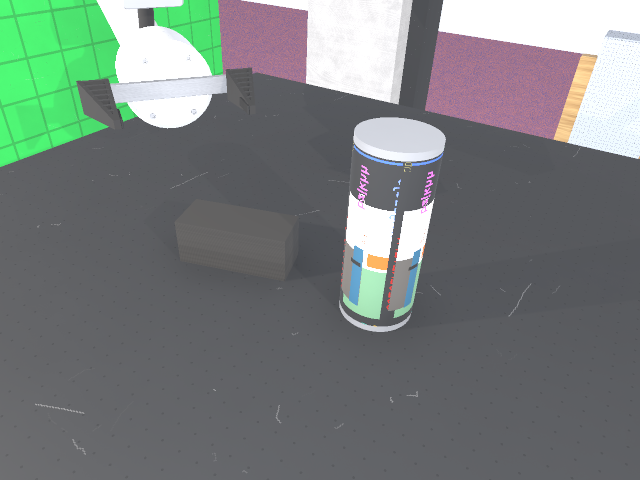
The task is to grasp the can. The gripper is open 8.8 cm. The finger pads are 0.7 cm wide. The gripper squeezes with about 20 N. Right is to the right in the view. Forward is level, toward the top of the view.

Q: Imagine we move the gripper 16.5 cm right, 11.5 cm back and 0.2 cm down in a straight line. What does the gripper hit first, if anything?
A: The can
